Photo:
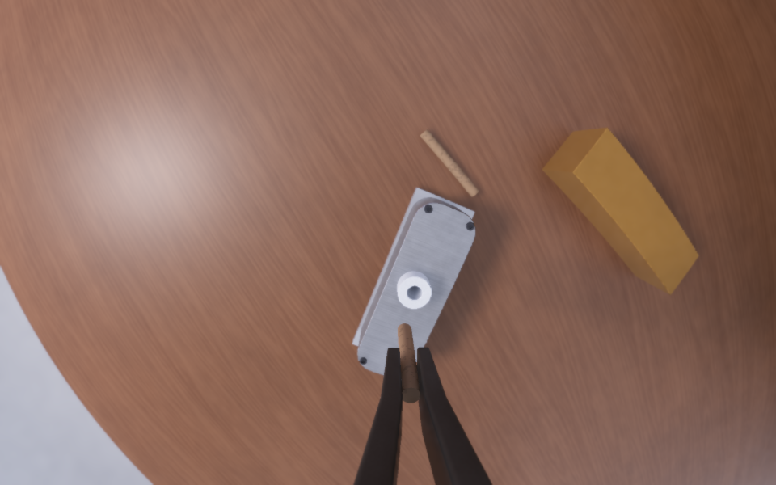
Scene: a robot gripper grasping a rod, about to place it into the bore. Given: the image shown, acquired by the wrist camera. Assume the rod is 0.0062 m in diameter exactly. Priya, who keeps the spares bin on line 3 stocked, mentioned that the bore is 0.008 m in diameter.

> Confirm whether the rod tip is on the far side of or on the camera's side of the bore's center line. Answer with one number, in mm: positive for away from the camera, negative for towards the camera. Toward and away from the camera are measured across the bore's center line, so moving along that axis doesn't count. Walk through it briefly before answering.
Tip at (404,329), bore at (414,293)
Gap along the axis ≈ 38.4 mm
Pushed straight in, it lands at (401,298)
Its miss has a component of 3.3 px away from the camera
Scale that way ≈ 1.77 px/mm
Offset = 3.3 / 1.77 = 1.9 mm
So: 1.9
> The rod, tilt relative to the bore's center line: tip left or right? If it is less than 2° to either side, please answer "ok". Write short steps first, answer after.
Tip at (404,329)
30 mm back along its center line: (407,364)
If it were straight, that would be at (407,364)
The difference has a component of 0.0 px right
At about 2.76 px/mm, that's 0.0 / 2.76 = 0.0 mm
Its tail end leans asin(0.0 / 30) = 0° that way
So: ok
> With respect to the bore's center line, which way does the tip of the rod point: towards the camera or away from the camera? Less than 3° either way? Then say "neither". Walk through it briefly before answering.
If it were straight, the rod would be seen about 26° from end-on
It's seen about 26° from end-on
Its tail end leans 26 - 26 = 0°
So: neither
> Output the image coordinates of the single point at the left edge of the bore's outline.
(407,294)
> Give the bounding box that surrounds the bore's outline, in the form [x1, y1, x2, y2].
[407, 286, 422, 300]
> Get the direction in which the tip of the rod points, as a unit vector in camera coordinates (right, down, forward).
[0.00, -0.21, 0.98]
